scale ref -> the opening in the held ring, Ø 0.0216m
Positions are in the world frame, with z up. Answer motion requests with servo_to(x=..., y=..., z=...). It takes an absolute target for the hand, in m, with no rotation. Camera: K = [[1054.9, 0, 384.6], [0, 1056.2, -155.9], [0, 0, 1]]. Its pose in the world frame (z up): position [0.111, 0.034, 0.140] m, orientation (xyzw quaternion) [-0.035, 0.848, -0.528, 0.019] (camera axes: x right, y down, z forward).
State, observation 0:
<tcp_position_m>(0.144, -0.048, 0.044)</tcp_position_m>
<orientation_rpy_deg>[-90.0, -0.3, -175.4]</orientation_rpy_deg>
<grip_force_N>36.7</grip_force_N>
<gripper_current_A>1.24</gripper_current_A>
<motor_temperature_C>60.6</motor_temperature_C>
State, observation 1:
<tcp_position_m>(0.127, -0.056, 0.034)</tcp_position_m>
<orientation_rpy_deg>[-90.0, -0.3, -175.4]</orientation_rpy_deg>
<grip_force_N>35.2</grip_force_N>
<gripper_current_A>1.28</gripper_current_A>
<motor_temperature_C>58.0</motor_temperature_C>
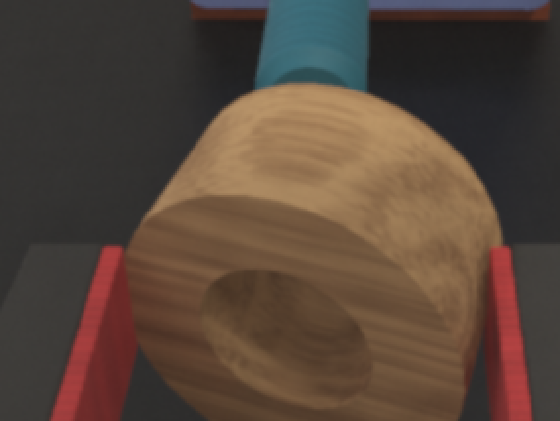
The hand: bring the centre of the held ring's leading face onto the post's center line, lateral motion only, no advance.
servo_to(x=0.132, y=-0.056, z=0.042)

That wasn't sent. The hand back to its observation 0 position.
servo_to(x=0.144, y=-0.048, z=0.044)
